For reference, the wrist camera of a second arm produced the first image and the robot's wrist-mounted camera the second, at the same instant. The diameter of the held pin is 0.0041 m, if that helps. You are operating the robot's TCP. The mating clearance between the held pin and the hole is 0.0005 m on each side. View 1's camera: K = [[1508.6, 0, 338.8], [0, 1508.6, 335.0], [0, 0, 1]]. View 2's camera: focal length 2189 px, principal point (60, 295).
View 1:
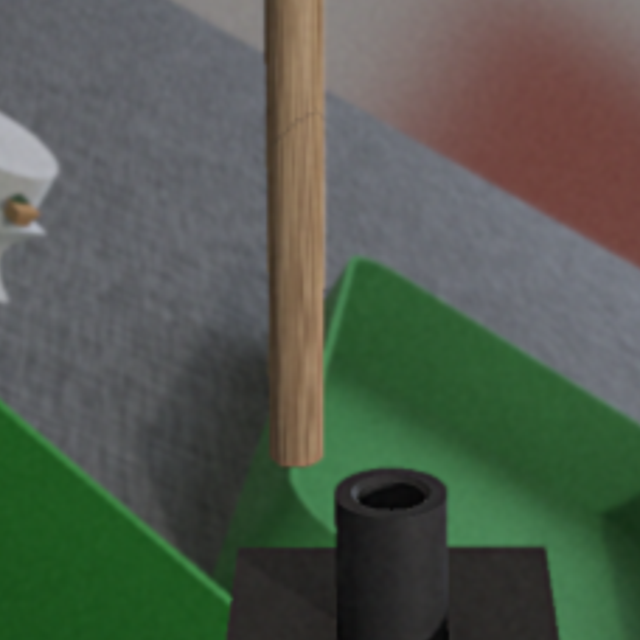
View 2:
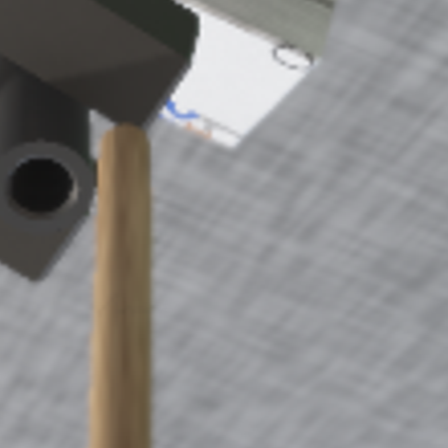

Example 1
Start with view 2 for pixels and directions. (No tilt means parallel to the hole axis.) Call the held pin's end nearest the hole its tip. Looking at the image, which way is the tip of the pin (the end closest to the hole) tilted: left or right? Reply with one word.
right
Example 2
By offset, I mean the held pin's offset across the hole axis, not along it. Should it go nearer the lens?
No
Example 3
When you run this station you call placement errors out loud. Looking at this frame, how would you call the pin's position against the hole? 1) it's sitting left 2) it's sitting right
2
